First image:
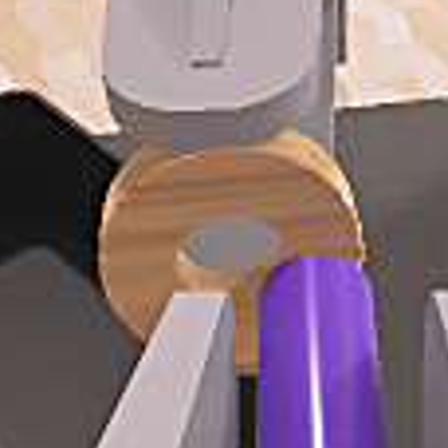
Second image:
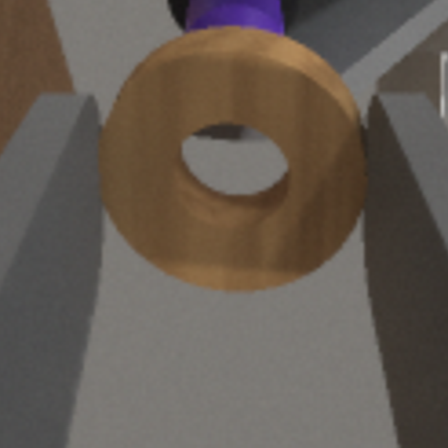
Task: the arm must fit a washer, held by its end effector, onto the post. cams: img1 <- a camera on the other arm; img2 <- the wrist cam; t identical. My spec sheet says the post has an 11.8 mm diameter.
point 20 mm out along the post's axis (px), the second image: (234, 133)
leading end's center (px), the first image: (233, 264)
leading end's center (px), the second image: (236, 145)
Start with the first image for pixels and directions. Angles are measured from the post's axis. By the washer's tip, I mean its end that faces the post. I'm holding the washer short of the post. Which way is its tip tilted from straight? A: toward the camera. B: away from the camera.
A
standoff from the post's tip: 3.4 mm
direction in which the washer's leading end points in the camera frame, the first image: [0.12, 0.55, -0.82]
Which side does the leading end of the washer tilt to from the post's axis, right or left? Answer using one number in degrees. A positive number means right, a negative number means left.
+4
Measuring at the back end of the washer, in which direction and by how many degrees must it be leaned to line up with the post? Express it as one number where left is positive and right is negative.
-4°
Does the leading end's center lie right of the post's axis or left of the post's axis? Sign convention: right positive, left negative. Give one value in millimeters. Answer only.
-8.5
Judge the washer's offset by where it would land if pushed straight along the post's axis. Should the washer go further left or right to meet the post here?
right
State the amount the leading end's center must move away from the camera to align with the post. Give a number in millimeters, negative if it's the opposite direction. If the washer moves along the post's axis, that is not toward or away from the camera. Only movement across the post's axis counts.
-0.2
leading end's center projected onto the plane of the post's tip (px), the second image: (236, 133)
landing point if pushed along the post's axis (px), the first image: (232, 286)
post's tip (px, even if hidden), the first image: (313, 283)
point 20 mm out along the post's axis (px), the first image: (308, 168)
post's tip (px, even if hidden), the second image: (234, 61)
